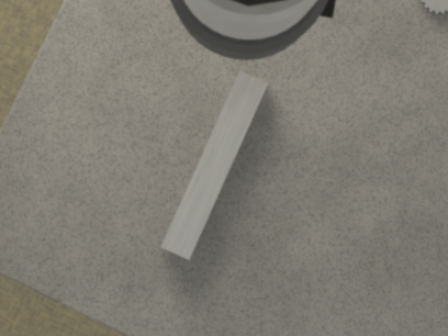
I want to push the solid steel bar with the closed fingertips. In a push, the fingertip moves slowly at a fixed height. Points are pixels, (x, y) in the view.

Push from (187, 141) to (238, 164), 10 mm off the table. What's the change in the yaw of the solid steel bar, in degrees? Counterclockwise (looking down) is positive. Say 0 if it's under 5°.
-28
